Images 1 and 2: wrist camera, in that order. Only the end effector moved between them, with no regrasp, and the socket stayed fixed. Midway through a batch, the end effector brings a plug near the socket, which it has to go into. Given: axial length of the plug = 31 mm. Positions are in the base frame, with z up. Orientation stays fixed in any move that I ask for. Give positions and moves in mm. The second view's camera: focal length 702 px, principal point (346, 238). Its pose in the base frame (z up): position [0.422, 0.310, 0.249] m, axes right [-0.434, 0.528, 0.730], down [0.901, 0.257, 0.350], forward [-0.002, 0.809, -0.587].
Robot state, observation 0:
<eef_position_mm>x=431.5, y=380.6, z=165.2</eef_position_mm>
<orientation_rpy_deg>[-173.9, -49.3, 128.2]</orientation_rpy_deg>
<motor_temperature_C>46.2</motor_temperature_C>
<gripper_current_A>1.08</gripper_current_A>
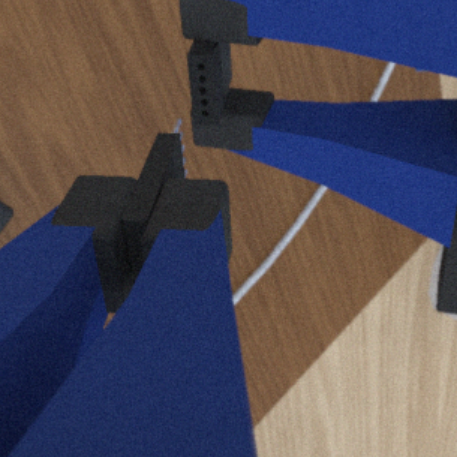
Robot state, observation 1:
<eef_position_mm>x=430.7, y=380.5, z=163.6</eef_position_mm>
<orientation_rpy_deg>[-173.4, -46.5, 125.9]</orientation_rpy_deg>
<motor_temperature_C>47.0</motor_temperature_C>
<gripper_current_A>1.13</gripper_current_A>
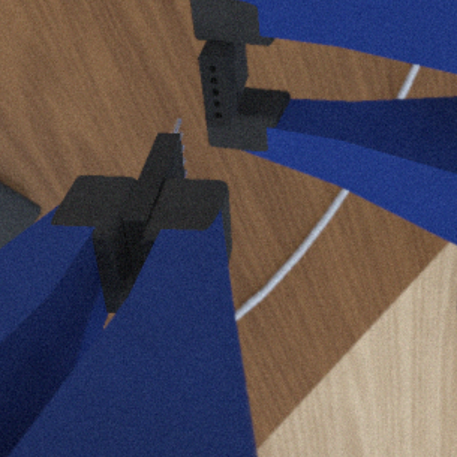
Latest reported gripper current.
1.13 A
